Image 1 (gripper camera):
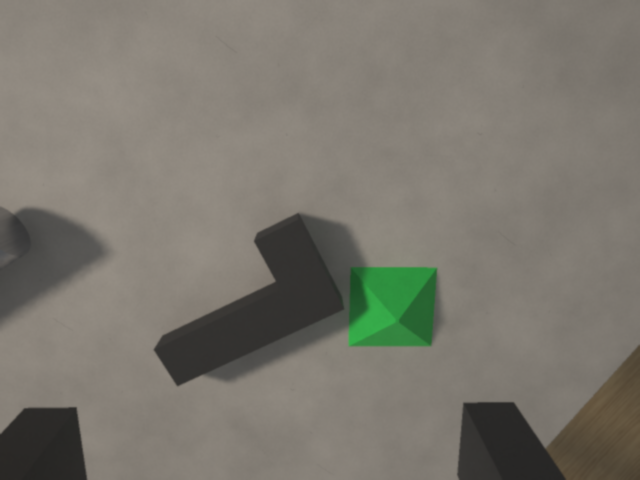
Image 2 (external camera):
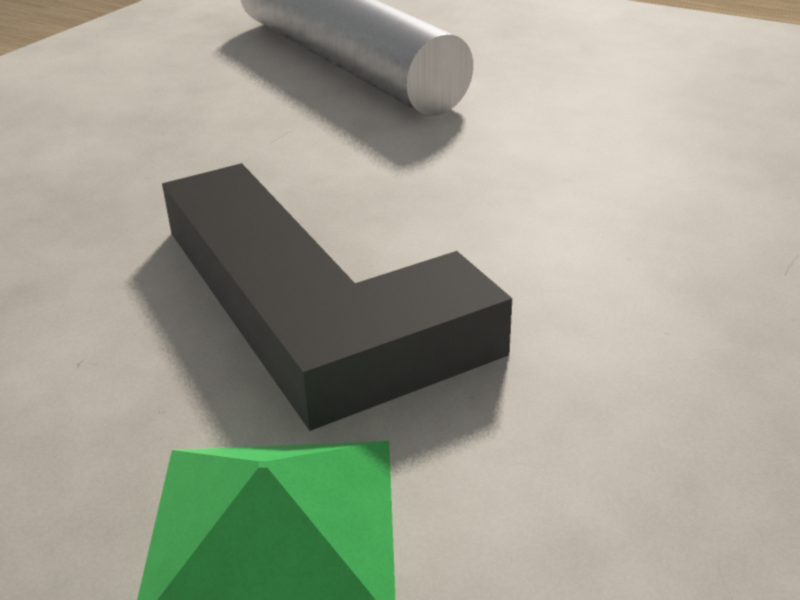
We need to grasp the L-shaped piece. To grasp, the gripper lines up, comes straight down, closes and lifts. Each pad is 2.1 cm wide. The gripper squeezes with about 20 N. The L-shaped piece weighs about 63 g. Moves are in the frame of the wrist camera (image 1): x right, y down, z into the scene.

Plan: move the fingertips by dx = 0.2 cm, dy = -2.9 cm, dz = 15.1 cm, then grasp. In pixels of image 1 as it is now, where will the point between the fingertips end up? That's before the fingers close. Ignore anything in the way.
(301, 278)

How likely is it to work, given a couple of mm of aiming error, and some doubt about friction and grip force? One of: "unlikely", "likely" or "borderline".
unlikely

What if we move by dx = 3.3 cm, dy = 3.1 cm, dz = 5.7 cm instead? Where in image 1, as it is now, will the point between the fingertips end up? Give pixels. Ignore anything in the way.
(376, 463)
